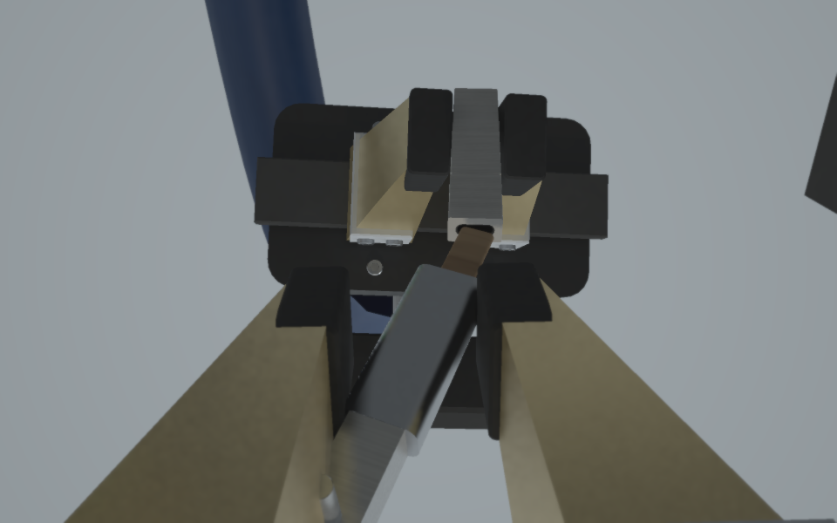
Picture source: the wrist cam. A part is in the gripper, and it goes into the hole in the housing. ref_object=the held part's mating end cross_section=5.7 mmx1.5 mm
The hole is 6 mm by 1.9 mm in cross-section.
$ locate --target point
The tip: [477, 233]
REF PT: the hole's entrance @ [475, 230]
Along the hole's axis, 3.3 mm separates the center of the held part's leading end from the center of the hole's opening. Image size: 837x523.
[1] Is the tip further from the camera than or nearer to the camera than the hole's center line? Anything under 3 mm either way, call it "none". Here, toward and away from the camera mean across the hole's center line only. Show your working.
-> Tip at [477, 233], hole at [475, 230]
Gap along the axis ≈ 3.3 mm
Pushed straight in, it lands at [477, 220]
Its miss has a component of 9.5 px nearer to the camera
Scale that way ≈ 4.77 px/mm
Offset = 9.5 / 4.77 = 2.0 mm
=> none

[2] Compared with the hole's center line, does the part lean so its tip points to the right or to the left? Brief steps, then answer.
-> Tip at [477, 233]
30 mm back along its center line: [405, 379]
If it were straight, that would be at [477, 372]
The difference has a component of 73.6 px to the left
At about 7.37 px/mm, that's 73.6 / 7.37 = 10.0 mm
Its back end leans asin(10.0 / 30) = 19° that way, so its tip points to the right
=> Right

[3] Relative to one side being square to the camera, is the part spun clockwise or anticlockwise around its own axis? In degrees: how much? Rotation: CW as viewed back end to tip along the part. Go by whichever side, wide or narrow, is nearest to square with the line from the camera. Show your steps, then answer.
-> Across its tip, its midline runs from [461, 228] to [494, 237]
Square to the camera, that would run from [462, 225] to [493, 240]
So it's rolled about 17° anticlockwise
=> 17 degrees anticlockwise

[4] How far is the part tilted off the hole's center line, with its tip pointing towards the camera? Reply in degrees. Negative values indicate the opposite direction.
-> 8
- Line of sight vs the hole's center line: 38 degrees
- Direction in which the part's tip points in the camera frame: [0.38, -0.70, 0.61]
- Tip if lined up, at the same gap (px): [474, 242]
